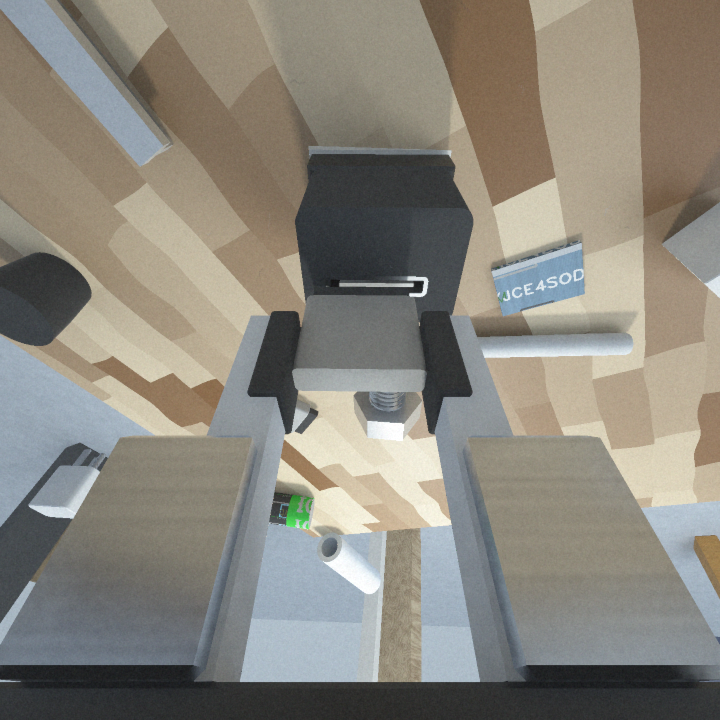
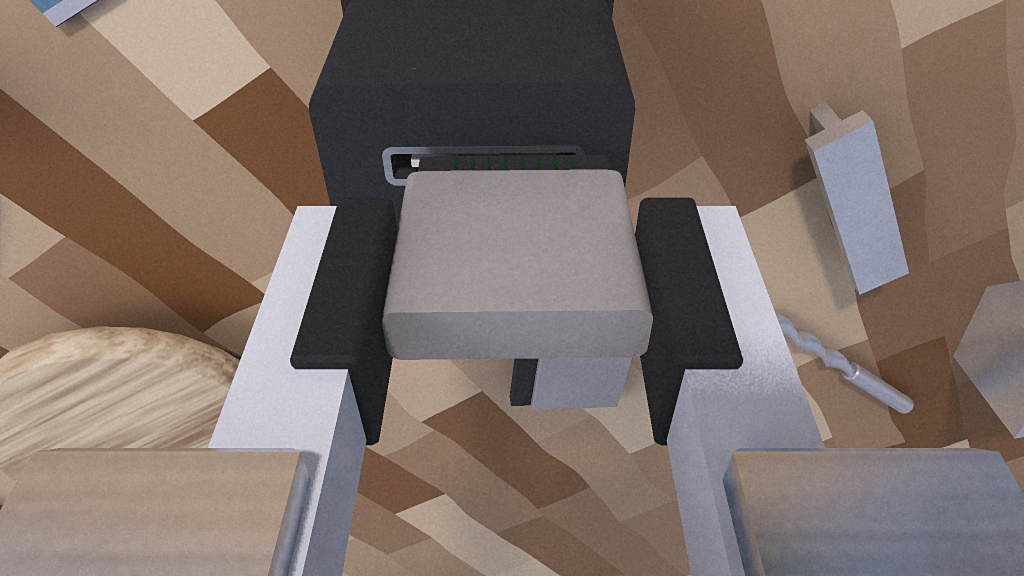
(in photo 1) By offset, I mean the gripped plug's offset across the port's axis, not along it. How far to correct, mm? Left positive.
-4.3 mm
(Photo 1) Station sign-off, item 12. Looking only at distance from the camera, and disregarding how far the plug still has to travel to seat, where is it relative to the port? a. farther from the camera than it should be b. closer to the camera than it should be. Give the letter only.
a
